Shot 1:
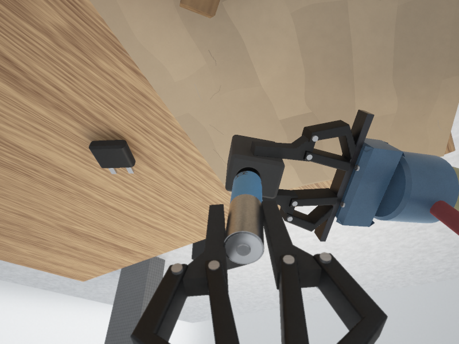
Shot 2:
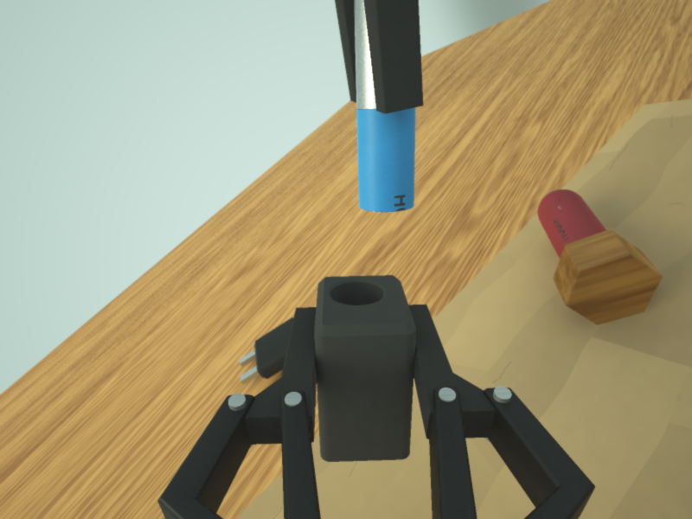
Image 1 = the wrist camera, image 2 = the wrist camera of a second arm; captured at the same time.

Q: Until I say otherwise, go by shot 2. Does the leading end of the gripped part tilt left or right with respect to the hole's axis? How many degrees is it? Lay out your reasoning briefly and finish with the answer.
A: Leading end at (386, 206)
20 mm back along its center line: (386, 145)
If it were straight, that would be at (387, 145)
The difference has a component of 1.3 px left
At about 3.16 px/mm, that's 1.3 / 3.16 = 0.4 mm
Its tail end leans asin(0.4 / 20) = 1° that way, so its leading end points right
Answer: 1 degree right
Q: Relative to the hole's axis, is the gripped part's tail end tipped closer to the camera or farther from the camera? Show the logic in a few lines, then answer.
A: If it were straight, the gripped part would be seen about 75° from end-on
It's seen about 78° from end-on
Its tail end leans 78 - 75 = 3° farther from the camera, so its leading end points closer to the camera
Answer: farther
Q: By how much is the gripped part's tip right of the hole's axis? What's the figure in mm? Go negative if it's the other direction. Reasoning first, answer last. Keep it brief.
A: Leading end at (386, 206), hole at (356, 291)
Gap along the axis ≈ 29.4 mm
Pushed straight in, it lands at (384, 286)
Its miss has a component of 27.8 px right
Scale that way ≈ 2.82 px/mm
Offset = 27.8 / 2.82 = 9.9 mm
Answer: 9.9
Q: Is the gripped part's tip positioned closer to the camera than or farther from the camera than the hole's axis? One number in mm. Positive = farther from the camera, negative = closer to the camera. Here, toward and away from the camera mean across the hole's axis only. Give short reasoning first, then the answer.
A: Shot 2: leading end at (386, 206), hole at (356, 291)
Shot 1: leading end at (247, 183), hole at (248, 179)
Let g be the gap along the axis, d the offset away from shot 2's camera, and s the offset to the right in shot 2
s ≈ 9.9 mm
In shot 2 it looks 28.2 mm out along the axis: 0.9 g + 0.44 d - 0.02 s = 28.2
In shot 1 it looks -0.7 mm across the axis (right is positive): -0.94 d + 0.34 s = -0.7
Solving: g = 29.4 mm, d = 4.3 mm
Answer: 4.3
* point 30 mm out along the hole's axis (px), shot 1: (249, 198)
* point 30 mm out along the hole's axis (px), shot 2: (356, 208)
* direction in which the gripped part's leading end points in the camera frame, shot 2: [0.03, 0.94, 0.33]
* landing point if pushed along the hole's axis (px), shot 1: (246, 166)
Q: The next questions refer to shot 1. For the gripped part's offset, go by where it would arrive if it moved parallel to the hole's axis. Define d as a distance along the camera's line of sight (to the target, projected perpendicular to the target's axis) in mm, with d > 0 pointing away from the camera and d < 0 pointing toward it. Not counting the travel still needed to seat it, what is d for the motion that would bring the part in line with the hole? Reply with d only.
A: 10.7
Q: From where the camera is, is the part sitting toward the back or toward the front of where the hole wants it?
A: front
